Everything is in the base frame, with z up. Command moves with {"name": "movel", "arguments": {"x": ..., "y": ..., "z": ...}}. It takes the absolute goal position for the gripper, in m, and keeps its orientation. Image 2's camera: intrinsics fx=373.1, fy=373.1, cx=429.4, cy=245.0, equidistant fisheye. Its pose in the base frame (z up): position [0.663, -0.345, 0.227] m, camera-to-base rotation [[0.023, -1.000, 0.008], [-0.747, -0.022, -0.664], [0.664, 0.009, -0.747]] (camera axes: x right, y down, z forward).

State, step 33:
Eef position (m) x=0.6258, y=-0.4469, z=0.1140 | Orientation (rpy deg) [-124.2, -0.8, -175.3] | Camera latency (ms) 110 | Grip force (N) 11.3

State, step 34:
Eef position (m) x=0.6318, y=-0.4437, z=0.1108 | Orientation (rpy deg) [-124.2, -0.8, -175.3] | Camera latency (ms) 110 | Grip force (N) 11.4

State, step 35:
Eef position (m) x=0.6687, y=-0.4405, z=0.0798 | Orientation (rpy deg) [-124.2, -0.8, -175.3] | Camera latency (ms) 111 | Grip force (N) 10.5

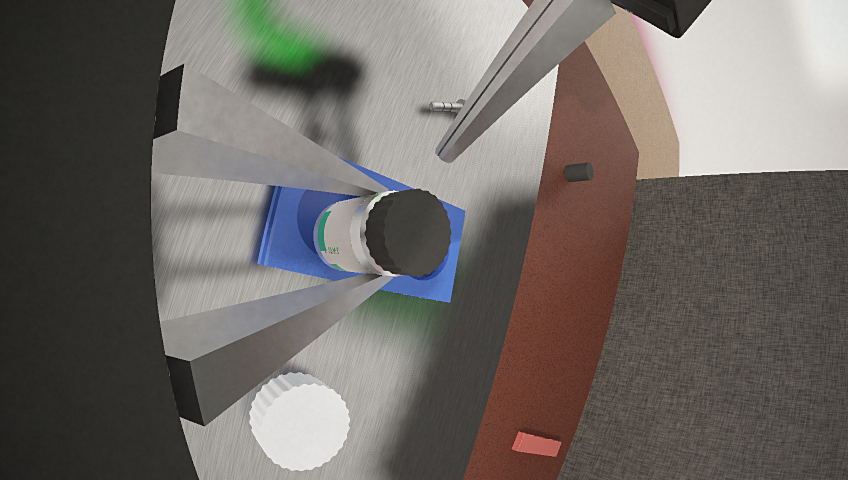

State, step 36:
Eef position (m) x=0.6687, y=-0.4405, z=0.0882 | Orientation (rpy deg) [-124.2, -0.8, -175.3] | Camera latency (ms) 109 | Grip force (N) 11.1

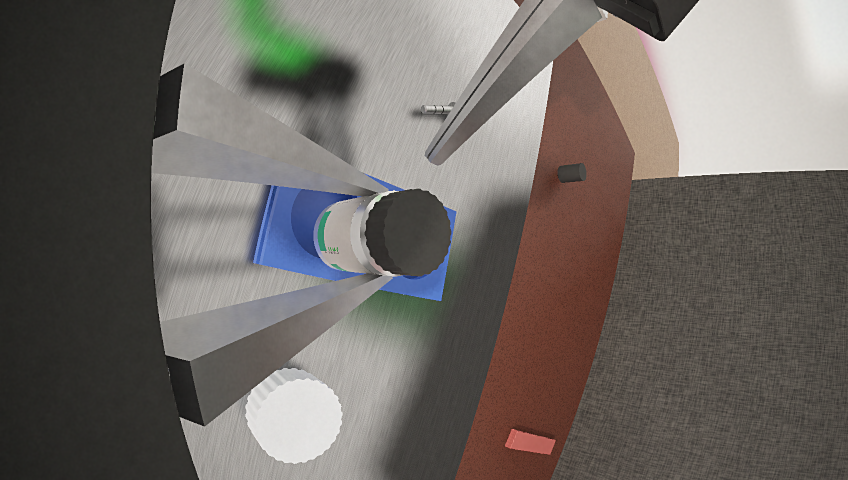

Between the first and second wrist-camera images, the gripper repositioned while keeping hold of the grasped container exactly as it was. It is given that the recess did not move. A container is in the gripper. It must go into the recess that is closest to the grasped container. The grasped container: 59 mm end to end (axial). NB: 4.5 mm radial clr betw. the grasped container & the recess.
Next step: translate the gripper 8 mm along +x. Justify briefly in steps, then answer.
Now at x=0.6687, y=-0.4405, z=0.0882
Move by x=0.0080, y=0.0000, z=0.0000
x: 0.6687 + 0.0080 = 0.6767
y: -0.4405 + 0.0000 = -0.4405
z: 0.0882 + 0.0000 = 0.0882
Answer: {"name": "movel", "arguments": {"x": 0.6767, "y": -0.4405, "z": 0.0882}}
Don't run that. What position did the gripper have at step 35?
x=0.6687, y=-0.4405, z=0.0798
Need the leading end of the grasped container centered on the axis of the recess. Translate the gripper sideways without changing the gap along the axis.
{"name": "movel", "arguments": {"x": 0.6781, "y": -0.4401, "z": 0.0882}}
